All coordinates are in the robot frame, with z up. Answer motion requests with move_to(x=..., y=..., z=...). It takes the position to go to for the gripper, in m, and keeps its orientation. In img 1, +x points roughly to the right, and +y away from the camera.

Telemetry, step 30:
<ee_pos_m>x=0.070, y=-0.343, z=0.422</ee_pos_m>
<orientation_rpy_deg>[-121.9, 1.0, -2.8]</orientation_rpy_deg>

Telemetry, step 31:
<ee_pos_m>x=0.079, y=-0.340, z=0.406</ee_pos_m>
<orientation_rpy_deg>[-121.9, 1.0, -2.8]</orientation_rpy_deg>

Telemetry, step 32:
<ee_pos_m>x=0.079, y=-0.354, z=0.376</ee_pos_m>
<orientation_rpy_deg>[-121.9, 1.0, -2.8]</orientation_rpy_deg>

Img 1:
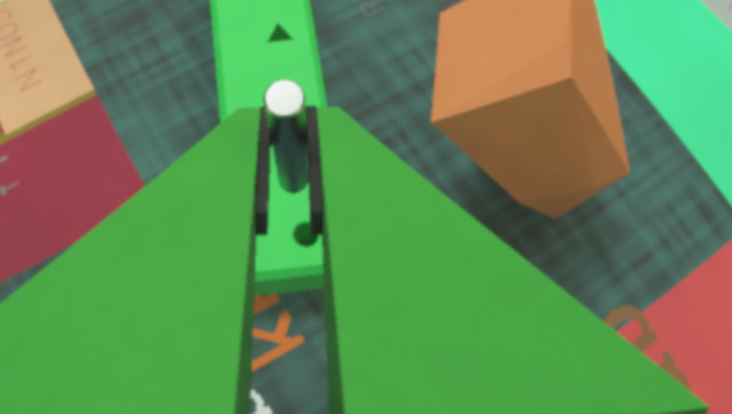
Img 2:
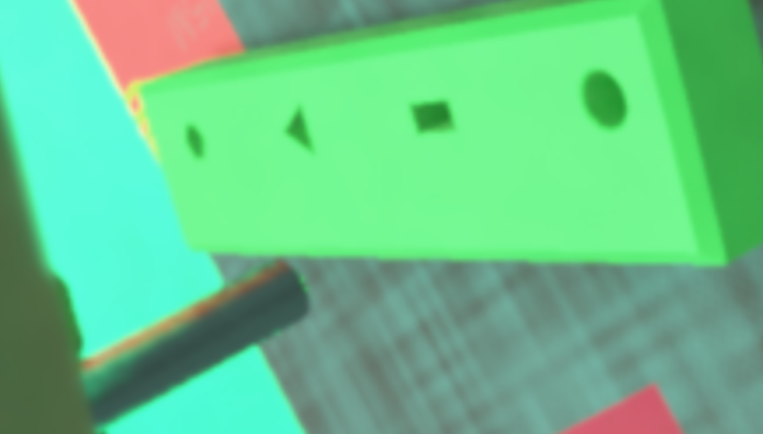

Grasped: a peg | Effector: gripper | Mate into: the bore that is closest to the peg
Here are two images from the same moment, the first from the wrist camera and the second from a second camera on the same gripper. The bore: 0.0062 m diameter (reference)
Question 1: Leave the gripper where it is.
move_to(x=0.079, y=-0.354, z=0.376)
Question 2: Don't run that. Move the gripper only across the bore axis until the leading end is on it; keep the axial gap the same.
move_to(x=0.082, y=-0.349, z=0.376)
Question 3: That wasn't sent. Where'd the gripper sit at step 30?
x=0.070, y=-0.343, z=0.422
